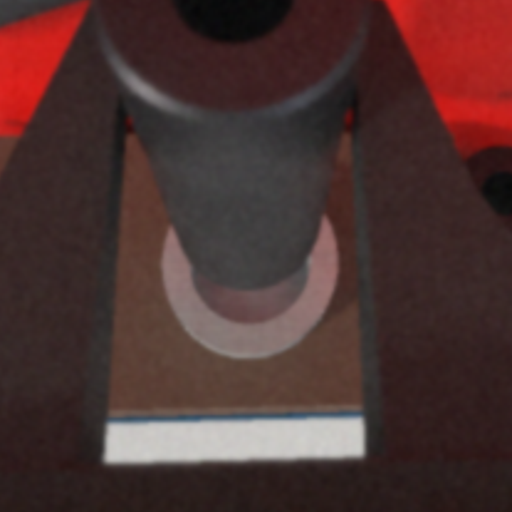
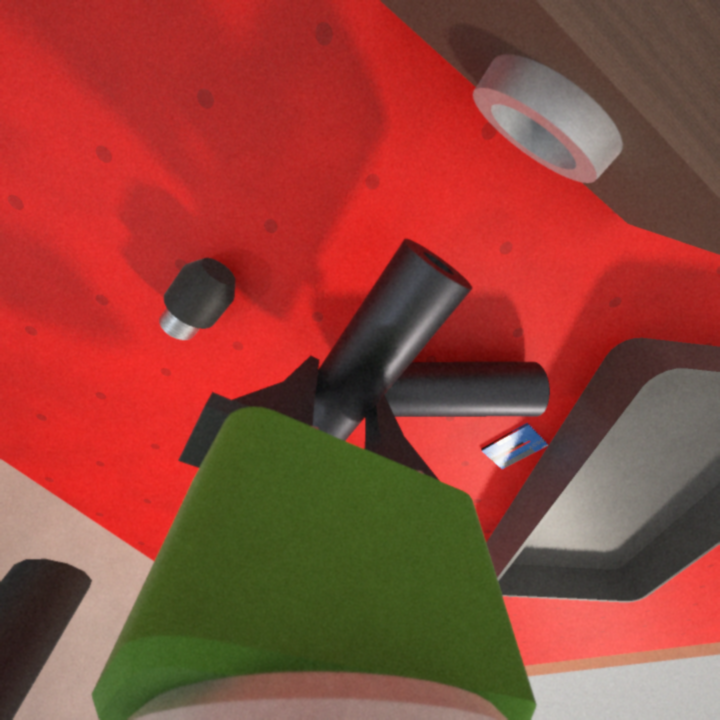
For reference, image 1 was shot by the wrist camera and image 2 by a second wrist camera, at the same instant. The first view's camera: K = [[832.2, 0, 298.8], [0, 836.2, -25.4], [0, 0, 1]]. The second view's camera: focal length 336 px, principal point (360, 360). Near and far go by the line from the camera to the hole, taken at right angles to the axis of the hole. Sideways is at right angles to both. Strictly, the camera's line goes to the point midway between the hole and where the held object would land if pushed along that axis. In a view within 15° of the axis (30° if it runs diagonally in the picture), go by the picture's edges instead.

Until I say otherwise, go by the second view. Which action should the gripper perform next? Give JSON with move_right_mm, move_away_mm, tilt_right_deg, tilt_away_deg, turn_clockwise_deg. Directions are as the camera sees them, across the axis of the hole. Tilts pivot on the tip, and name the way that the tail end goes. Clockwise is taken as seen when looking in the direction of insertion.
{"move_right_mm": -0.1, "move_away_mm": 0.0, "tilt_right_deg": 0, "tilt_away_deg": 0, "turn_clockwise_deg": 0}
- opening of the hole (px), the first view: (250, 258)
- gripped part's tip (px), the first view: (248, 213)
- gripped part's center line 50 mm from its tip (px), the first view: (242, 114)
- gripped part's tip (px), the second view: (438, 263)
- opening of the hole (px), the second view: (532, 138)
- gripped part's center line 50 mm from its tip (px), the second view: (357, 372)
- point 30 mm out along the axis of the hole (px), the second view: (457, 238)
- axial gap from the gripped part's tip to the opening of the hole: 39 mm
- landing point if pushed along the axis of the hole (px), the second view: (532, 138)
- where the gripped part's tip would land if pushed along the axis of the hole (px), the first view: (250, 258)
